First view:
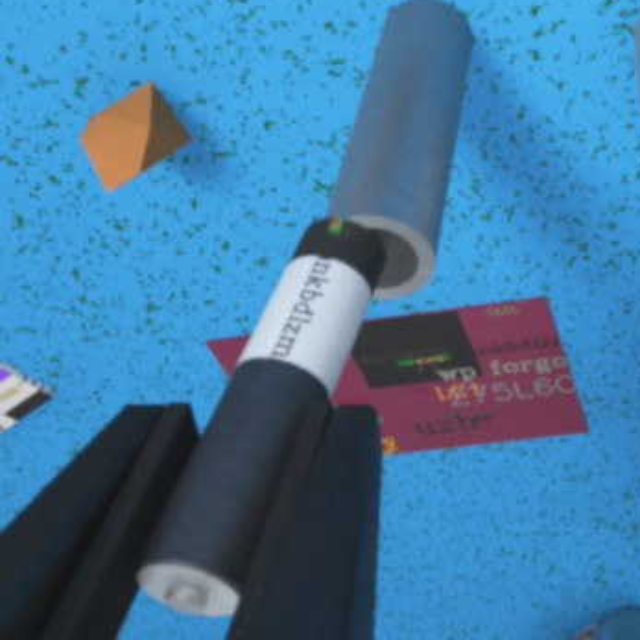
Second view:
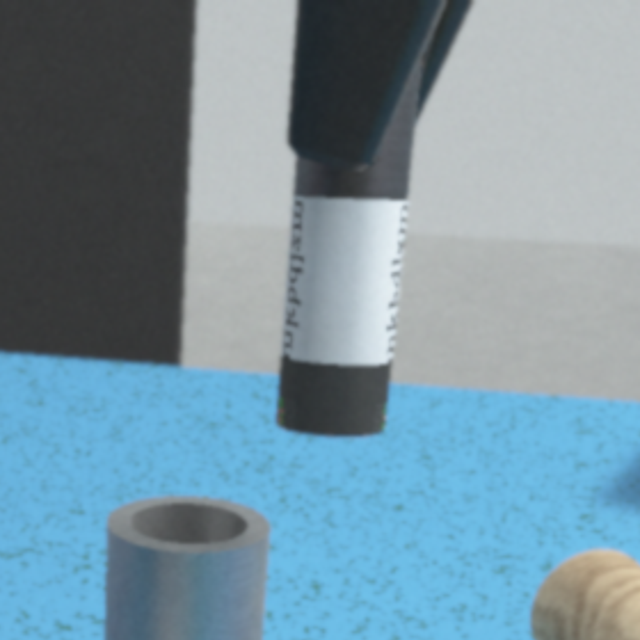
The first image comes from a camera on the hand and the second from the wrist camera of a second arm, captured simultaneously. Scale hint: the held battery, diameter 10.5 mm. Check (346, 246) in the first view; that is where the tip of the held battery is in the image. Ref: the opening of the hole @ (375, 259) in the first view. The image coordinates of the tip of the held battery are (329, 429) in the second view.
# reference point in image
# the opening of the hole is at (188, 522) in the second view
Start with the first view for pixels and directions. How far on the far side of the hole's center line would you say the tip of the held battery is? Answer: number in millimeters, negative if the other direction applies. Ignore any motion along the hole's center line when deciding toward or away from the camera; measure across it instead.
-13
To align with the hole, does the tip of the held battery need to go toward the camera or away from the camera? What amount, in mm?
away, 13 mm
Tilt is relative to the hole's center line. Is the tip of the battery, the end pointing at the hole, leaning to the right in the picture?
Yes
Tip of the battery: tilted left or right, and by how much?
Right by 7°
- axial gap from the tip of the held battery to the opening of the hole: 12 mm
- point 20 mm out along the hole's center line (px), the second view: (197, 329)
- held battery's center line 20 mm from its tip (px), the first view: (286, 377)
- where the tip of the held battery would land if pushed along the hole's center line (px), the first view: (362, 185)
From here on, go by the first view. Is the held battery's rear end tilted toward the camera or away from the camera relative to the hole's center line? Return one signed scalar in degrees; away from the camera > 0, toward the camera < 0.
+4
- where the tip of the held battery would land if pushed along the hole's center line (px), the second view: (320, 541)
